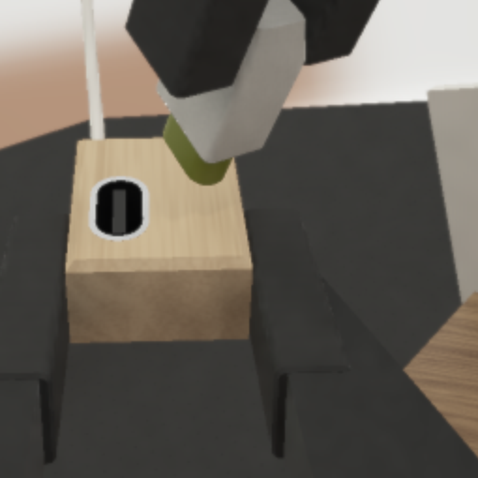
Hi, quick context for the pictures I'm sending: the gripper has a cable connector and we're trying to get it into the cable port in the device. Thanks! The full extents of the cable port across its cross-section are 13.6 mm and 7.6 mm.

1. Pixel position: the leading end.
(193, 153)
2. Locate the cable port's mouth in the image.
(119, 207)
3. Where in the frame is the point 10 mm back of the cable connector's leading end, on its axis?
(210, 111)
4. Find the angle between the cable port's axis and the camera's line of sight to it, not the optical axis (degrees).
50
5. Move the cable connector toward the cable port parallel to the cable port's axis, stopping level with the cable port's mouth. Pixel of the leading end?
(192, 200)
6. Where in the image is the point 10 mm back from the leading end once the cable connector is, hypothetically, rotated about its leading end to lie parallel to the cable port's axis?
(194, 100)
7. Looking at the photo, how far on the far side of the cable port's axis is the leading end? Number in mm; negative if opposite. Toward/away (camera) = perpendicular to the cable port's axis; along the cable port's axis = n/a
+1.5
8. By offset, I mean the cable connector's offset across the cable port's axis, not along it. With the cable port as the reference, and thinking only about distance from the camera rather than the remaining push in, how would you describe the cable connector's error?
Further from the camera than the target
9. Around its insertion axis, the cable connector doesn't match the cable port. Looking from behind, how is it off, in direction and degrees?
Counter-clockwise by 30°
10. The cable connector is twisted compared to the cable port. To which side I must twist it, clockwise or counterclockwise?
Clockwise
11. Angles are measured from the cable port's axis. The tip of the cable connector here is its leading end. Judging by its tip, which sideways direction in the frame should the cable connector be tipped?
Right
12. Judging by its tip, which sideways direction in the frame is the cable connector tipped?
Left
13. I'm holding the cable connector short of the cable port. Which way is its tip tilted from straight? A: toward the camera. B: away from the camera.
B
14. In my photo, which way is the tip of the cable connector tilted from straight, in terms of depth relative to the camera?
Away from the camera
